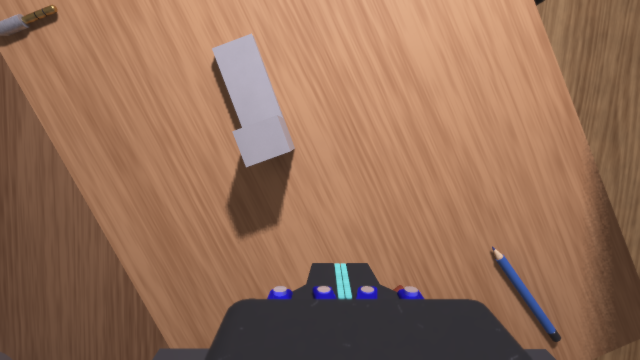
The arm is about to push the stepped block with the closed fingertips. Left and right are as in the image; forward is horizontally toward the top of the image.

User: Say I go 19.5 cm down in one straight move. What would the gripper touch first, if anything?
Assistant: The table
